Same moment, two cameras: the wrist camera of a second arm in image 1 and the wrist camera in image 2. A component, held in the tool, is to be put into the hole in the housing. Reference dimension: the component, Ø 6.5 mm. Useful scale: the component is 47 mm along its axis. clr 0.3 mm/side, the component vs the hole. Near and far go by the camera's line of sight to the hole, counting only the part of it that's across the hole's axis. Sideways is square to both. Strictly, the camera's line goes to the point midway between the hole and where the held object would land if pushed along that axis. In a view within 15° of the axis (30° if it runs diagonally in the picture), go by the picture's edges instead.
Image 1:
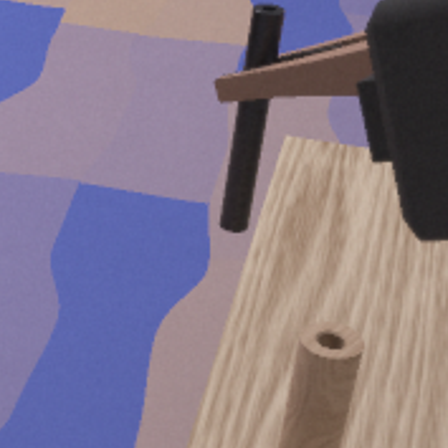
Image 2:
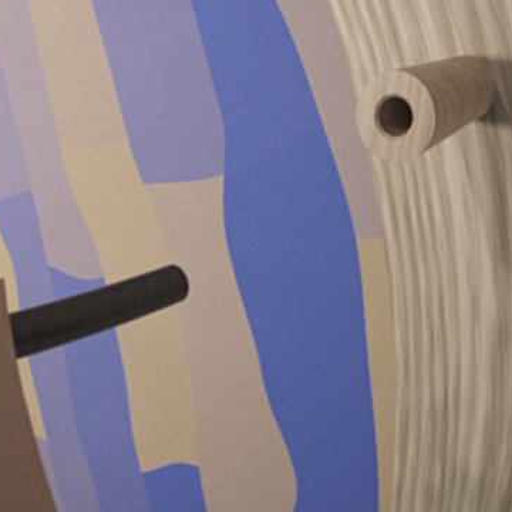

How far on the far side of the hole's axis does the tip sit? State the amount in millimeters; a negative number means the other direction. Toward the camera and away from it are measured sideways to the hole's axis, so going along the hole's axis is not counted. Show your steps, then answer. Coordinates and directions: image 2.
Image 2: tip at [174, 283], hole at [394, 117]
Image 1: tip at [233, 225], hole at [332, 339]
Let g be the gap along the axis, d the offset away from image 2's camera, and s the offset downward in image 2
s ≈ 10.6 mm
In image 2 it looks 39.7 mm out along the axis: 0.4 g + 0.91 d - 0.12 s = 39.7
In image 1 it looks 20.7 mm out along the axis: 0.84 g - 0.13 d - 0.53 s = 20.7
Solving: g = 35.9 mm, d = 29.3 mm
Answer: 29.3
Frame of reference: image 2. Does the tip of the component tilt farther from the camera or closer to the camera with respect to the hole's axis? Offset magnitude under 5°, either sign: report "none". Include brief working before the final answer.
Tip at [174, 283]
20 mm back along its center line: [72, 318]
If it were straight, that would be at [72, 323]
The difference has a component of 1.6 px closer to the camera
At about 3.49 px/mm, that's 1.6 / 3.49 = 0.5 mm
Its back end leans asin(0.5 / 20) = 1° that way, so its tip points farther from the camera
Answer: none
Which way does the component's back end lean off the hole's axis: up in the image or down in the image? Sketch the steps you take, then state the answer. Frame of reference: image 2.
Tip at [174, 283]
20 mm back along its center line: [72, 318]
If it were straight, that would be at [72, 323]
The difference has a component of 4.1 px up in the image
At about 6.88 px/mm, that's 4.1 / 6.88 = 0.6 mm
Its back end leans asin(0.6 / 20) = 2° that way, so its tip points down in the image
Answer: up
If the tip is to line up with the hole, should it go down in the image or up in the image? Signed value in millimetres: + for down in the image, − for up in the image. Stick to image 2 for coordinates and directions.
-10.6
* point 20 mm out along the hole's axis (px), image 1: [347, 269]
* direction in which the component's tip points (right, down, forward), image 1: [-0.07, 0.78, 0.62]
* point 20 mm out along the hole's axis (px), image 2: [345, 135]
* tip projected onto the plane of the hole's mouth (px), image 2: [296, 226]
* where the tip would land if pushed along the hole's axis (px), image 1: [215, 357]
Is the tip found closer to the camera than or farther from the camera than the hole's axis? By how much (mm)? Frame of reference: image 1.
closer, 15.8 mm
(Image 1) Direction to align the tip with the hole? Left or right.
right
